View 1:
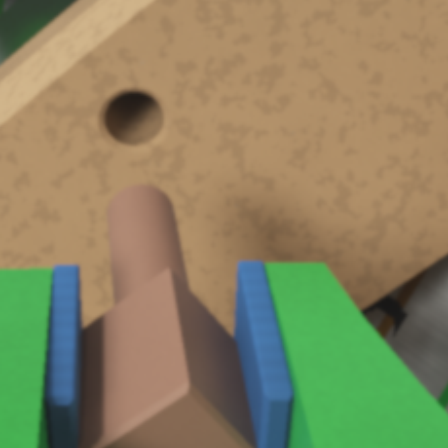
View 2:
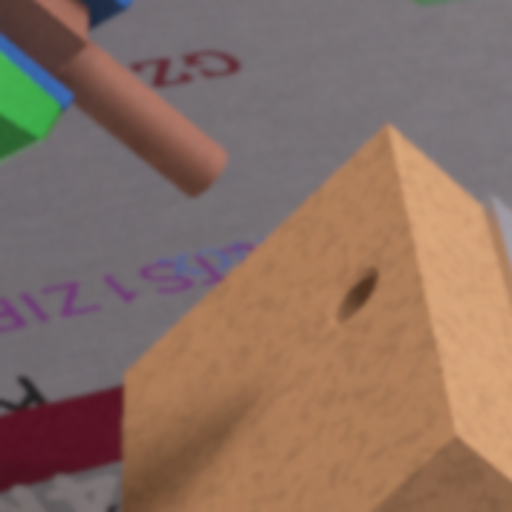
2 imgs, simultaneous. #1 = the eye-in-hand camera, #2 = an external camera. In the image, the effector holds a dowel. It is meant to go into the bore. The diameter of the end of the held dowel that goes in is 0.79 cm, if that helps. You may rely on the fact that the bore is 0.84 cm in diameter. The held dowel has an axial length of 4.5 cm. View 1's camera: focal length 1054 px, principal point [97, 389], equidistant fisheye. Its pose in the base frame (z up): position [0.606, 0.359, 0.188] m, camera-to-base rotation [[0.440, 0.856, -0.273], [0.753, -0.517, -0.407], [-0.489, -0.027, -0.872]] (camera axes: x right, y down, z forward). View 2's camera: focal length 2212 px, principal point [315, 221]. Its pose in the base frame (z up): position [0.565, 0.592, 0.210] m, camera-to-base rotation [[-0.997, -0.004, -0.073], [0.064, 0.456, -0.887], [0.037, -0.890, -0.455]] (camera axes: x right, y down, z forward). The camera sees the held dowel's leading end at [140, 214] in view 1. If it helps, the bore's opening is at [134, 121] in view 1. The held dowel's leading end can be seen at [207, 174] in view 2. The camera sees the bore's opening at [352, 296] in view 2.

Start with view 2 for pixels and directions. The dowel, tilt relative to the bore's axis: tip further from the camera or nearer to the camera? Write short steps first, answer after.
If it were straight, the dowel would be seen about 72° from end-on
It's seen about 70° from end-on
Its tail end leans 72 - 70 = 2° nearer to the camera, so its tip points further from the camera
So: further

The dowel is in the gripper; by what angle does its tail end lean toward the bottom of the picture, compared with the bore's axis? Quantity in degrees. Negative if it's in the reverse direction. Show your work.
Tip at [207, 174]
30 mm back along its center line: [37, 36]
If it were straight, that would be at [37, 32]
The difference has a component of 3.3 px toward the bottom of the picture
At about 7.76 px/mm, that's 3.3 / 7.76 = 0.4 mm
Its tail end leans asin(0.4 / 30) = 1° that way, so its tip points toward the top of the picture
So: +1
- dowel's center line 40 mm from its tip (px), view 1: [169, 429]
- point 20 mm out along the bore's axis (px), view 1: [138, 185]
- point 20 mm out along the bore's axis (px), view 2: [248, 208]
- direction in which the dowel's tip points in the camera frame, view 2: [0.71, 0.58, 0.40]
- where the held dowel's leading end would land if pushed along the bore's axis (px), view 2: [352, 296]
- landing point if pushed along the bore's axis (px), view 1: [134, 121]
